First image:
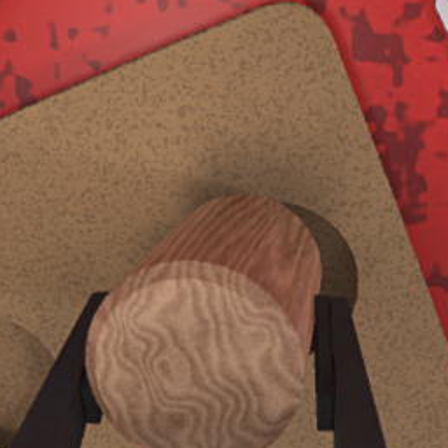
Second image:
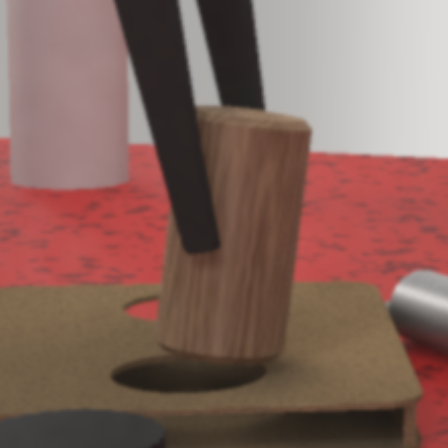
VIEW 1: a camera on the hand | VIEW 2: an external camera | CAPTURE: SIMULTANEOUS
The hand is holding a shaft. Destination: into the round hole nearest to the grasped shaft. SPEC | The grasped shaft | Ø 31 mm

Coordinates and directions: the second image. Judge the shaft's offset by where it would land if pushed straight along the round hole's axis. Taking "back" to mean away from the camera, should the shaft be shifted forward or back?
forward
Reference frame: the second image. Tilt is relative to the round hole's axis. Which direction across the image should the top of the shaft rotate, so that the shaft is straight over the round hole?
Left
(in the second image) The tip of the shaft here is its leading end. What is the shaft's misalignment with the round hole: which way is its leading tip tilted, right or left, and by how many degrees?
Left, 6.6 degrees
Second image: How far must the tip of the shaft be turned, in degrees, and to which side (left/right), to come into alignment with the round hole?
6.6 degrees, right
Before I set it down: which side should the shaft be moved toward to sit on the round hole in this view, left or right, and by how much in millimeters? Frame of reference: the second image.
Left, 7.1 millimeters
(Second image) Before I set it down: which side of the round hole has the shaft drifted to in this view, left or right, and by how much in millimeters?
Right, 7.1 millimeters
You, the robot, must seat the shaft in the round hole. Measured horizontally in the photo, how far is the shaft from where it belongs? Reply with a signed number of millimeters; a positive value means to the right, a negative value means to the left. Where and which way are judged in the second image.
+7.1 mm
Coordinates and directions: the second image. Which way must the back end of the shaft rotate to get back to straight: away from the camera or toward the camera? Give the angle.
Toward the camera, 2.3°
